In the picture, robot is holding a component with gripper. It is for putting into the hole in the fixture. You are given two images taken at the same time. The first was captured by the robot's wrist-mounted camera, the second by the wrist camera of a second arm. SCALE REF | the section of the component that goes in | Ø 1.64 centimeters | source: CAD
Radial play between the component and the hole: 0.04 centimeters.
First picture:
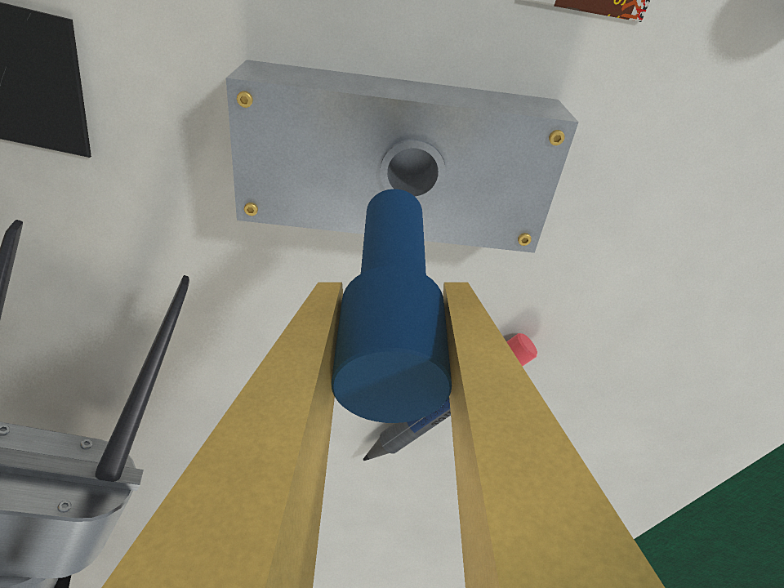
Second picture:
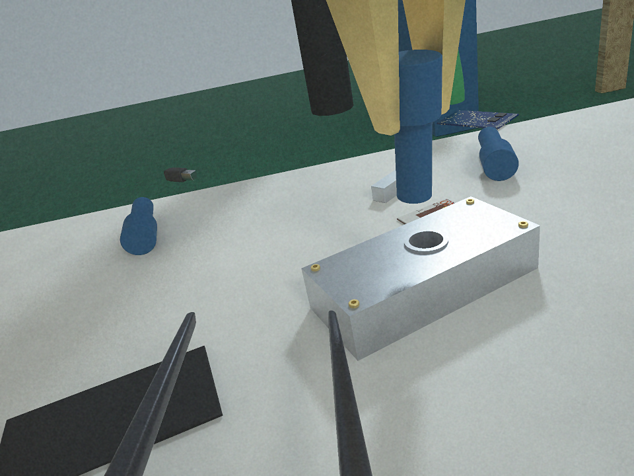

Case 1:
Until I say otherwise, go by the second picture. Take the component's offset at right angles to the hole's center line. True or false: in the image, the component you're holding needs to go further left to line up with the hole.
False
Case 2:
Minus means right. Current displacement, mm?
3.7 mm
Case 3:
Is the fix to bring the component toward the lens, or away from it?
Away from the lens, 4.6 mm.
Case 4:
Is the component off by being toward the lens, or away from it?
Toward the lens, 4.6 mm.
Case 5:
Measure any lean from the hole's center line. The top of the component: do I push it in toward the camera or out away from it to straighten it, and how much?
Out away from the camera, 4 degrees
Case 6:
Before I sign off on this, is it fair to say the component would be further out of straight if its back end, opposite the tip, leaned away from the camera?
No
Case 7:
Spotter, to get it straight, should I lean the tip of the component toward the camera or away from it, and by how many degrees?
Toward the camera, 4°
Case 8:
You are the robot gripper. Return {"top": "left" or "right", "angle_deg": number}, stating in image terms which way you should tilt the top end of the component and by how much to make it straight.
{"top": "left", "angle_deg": 4}
